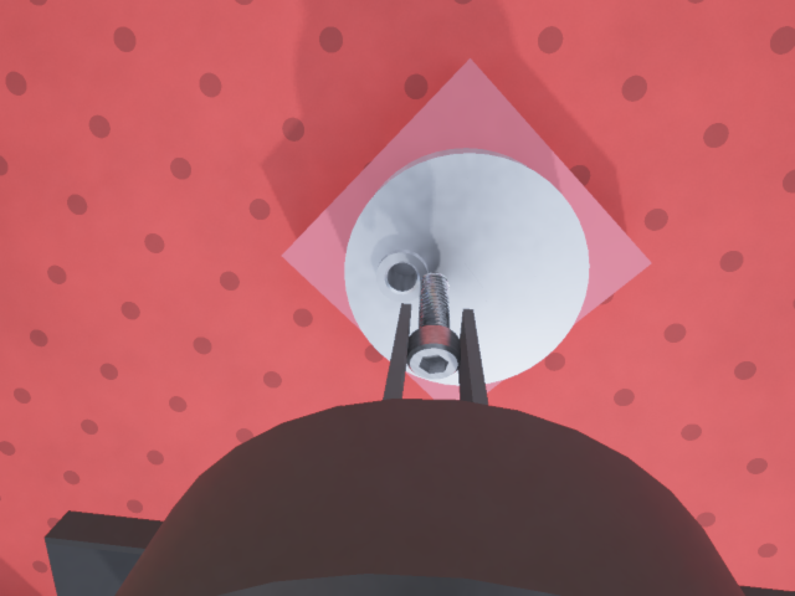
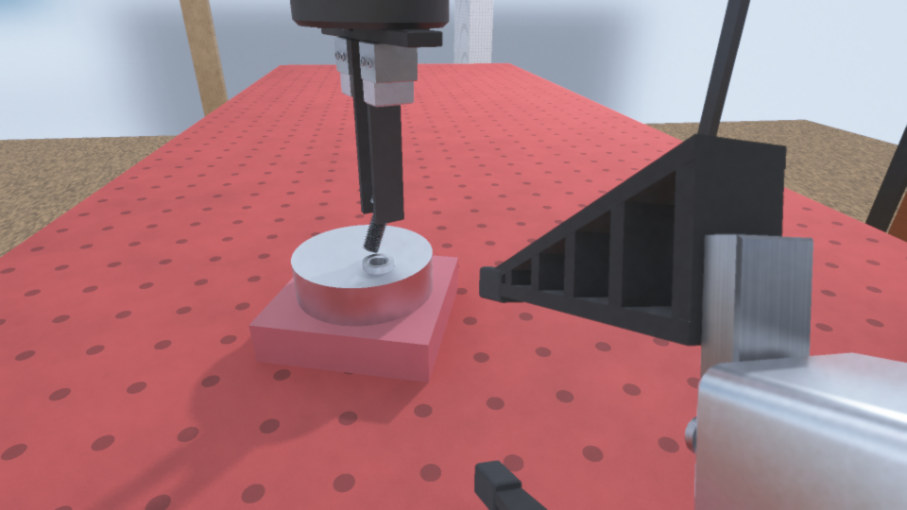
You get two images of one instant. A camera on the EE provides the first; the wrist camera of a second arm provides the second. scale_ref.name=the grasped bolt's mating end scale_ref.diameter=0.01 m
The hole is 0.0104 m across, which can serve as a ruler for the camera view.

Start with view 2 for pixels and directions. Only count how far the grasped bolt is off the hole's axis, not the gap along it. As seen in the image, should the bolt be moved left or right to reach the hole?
Right
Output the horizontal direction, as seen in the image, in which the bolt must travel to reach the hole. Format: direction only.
right
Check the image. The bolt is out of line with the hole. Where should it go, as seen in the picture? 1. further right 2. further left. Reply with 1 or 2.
1
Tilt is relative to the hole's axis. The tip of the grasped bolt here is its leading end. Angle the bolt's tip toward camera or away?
away
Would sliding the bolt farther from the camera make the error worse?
Yes
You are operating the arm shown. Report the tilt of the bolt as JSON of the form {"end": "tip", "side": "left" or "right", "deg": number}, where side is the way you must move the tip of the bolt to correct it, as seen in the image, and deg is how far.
{"end": "tip", "side": "right", "deg": 20.0}
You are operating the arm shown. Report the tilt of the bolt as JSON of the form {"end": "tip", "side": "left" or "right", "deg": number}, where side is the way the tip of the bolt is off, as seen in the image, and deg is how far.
{"end": "tip", "side": "left", "deg": 20.0}
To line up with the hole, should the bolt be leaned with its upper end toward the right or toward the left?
Its upper end should be leaned toward the left.
